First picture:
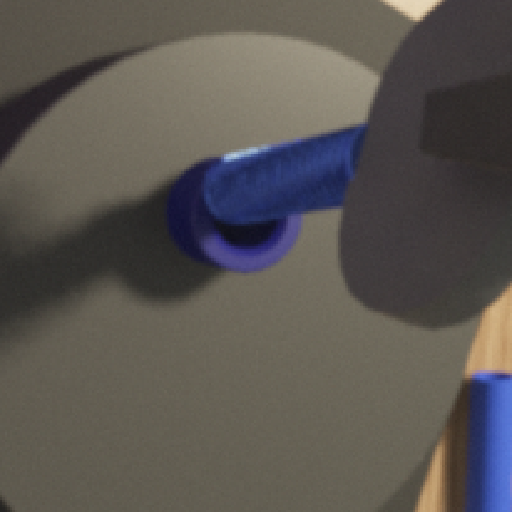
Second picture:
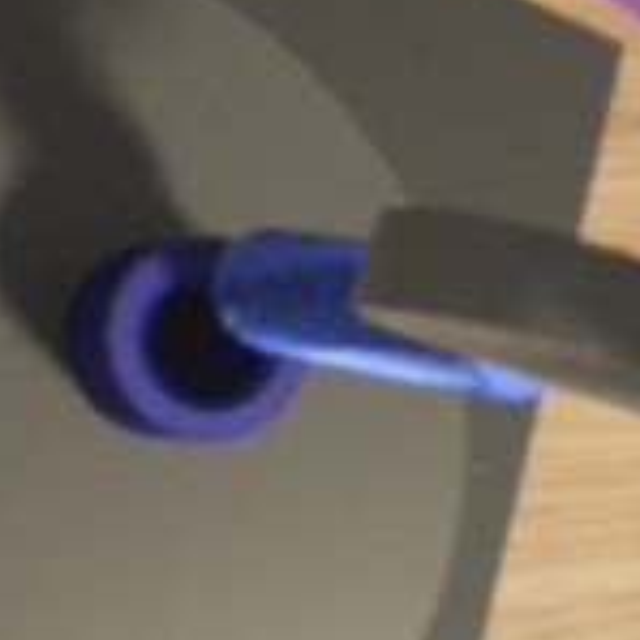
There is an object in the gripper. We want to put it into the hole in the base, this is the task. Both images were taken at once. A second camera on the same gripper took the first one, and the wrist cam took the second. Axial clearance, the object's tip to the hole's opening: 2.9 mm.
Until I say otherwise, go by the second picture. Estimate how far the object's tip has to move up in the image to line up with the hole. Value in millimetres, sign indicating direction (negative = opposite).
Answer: -3.9
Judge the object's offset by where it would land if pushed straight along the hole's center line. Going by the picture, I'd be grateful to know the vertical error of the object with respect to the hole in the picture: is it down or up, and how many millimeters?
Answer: Up, 3.9 mm
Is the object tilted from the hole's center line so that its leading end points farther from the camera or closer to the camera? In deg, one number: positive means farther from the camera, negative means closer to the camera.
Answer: -9
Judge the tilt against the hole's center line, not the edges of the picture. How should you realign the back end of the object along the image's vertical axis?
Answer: Tilt it up
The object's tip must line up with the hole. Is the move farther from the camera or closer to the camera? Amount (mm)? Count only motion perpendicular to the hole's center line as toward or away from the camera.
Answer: closer, 3.7 mm
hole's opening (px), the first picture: (250, 215)
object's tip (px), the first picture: (233, 190)
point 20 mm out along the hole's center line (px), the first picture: (311, 224)
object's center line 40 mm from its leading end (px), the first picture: (415, 154)
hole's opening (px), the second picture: (212, 338)
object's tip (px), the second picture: (264, 286)
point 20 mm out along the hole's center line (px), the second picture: (311, 334)
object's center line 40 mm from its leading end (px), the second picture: (587, 342)
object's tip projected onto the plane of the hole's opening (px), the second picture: (251, 287)
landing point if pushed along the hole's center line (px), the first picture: (225, 189)
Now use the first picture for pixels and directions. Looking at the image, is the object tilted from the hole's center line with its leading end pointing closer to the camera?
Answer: yes
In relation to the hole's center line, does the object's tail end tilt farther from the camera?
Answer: yes
